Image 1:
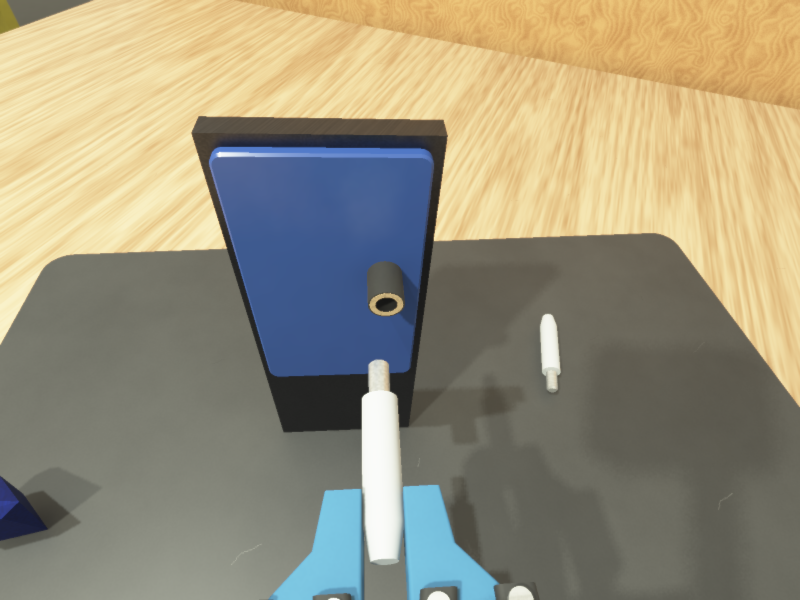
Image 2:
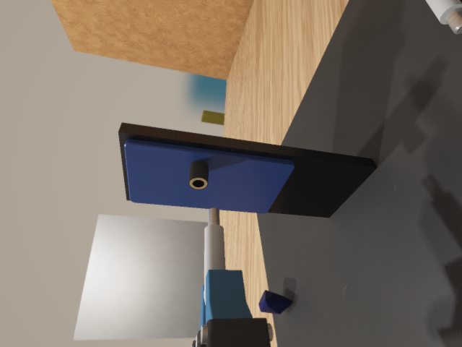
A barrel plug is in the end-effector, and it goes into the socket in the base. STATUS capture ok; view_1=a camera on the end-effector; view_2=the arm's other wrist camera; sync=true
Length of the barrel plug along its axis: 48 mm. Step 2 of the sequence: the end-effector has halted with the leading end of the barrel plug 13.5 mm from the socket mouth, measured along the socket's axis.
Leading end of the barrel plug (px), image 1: (378, 363)
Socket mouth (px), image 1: (386, 304)
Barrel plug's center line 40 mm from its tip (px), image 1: (383, 520)
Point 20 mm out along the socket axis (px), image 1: (390, 365)
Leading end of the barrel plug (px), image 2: (213, 209)
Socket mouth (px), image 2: (198, 183)
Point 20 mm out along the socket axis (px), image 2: (197, 216)
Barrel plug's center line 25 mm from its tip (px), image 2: (214, 258)
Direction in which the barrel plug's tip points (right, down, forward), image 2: [-0.06, -0.76, 0.65]
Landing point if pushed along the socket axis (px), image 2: (213, 188)
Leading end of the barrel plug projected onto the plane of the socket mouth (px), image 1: (376, 324)
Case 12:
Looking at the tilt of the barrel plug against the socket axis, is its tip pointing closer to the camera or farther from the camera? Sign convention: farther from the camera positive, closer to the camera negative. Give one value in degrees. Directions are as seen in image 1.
-1
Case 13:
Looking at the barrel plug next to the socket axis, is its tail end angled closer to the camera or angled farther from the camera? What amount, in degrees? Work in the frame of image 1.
Farther, 1 degree
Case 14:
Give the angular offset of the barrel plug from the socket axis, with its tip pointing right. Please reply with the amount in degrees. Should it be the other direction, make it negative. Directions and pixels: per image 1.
+1
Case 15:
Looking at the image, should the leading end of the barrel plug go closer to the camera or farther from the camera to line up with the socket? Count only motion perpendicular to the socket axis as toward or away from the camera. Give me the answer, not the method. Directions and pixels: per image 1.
Closer
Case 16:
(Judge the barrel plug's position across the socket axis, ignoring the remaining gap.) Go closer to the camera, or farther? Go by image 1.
Closer.
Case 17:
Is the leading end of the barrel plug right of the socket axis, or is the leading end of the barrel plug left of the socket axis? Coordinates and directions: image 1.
Left
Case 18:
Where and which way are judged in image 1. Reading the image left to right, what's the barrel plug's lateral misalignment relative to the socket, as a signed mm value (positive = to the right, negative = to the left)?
-3.0 mm
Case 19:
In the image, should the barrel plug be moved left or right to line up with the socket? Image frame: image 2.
Left
